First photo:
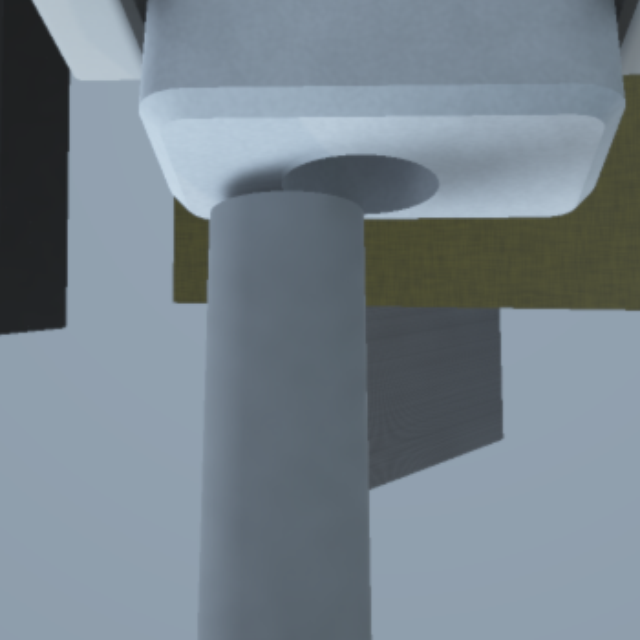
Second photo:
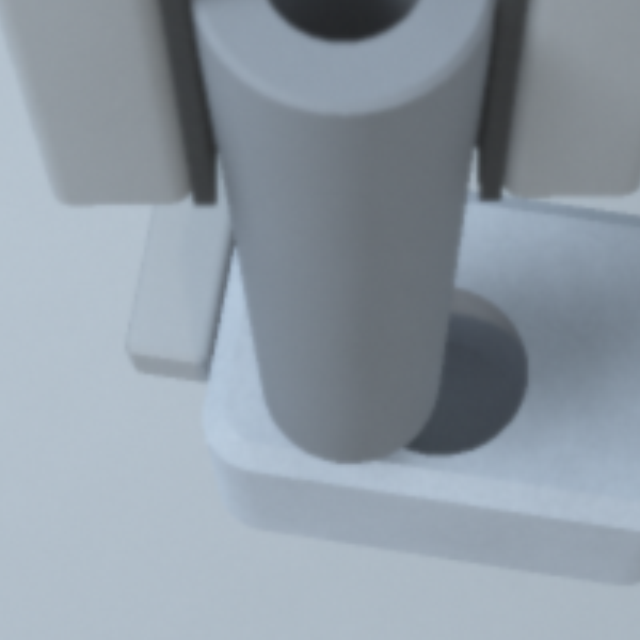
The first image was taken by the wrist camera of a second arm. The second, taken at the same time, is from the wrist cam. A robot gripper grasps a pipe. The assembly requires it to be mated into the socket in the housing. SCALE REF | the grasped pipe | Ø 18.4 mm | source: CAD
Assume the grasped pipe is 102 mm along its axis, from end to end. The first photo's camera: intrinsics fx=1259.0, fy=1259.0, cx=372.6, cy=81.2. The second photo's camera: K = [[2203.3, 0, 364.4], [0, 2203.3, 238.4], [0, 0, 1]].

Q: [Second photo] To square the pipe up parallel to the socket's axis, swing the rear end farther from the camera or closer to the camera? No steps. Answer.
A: Farther
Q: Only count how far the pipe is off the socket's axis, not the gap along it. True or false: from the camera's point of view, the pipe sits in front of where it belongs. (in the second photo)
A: True
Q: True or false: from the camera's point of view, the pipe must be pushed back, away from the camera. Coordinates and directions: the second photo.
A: True
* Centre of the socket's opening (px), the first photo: (360, 186)
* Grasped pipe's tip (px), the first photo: (287, 214)
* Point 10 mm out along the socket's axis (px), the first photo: (360, 266)
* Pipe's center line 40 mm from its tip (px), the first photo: (285, 572)
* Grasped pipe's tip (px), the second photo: (350, 376)
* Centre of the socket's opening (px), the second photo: (439, 369)
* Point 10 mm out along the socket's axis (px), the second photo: (442, 338)
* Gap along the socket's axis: 2.4 mm
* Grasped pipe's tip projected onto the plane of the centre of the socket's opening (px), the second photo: (350, 383)
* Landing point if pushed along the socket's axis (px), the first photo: (287, 196)
